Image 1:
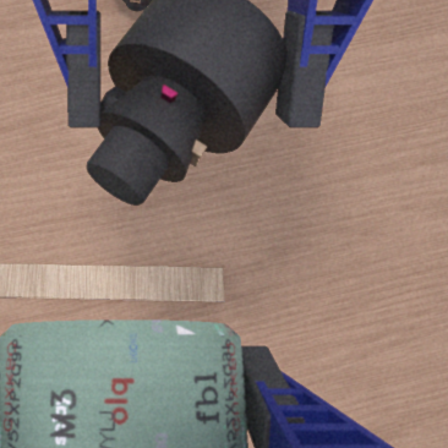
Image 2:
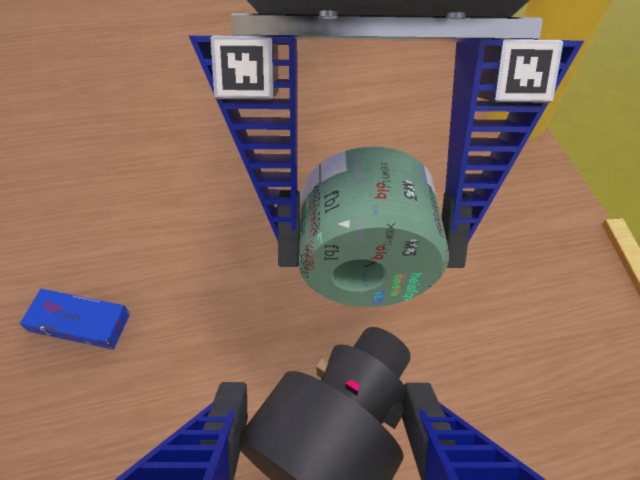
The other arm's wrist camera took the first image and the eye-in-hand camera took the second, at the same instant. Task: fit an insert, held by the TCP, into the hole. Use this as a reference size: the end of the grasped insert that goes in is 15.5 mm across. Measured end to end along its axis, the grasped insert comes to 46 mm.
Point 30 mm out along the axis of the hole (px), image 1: (137, 194)
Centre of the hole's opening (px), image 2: (359, 276)
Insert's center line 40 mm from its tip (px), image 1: (206, 56)
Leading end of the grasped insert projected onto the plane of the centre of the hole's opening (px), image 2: (379, 261)
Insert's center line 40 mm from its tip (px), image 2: (308, 468)
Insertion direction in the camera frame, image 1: [0.00, 0.95, -0.31]
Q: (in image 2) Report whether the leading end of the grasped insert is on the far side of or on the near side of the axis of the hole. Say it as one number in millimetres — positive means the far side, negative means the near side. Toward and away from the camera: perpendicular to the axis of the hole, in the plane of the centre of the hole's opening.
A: -7.8
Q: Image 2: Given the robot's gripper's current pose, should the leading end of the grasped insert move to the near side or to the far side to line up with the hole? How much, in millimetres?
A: Far side, 7.8 mm
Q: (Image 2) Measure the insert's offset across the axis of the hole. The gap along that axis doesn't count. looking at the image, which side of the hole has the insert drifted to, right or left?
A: right
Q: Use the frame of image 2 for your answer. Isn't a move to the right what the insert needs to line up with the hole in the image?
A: No
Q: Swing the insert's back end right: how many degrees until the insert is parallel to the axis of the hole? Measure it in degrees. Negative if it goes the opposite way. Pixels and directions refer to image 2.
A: 35
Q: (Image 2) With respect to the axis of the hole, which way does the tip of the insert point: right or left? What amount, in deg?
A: Right, 35°
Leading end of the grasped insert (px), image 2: (387, 344)
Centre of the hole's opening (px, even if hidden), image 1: (140, 326)
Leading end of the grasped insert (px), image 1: (113, 185)
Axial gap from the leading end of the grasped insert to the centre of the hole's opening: 29.8 mm
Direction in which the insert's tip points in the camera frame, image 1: [-0.57, 0.77, -0.31]
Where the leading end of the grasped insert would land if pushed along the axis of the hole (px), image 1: (114, 324)
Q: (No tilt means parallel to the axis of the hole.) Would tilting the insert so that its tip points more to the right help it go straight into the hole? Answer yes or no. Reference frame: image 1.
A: yes
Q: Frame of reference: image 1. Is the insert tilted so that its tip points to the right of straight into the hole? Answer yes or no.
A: no
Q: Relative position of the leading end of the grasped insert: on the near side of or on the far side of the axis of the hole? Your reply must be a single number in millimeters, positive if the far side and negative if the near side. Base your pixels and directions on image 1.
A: -8.9
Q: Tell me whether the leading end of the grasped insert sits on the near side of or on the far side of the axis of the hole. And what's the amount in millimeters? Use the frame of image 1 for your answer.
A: Near side, 8.9 mm
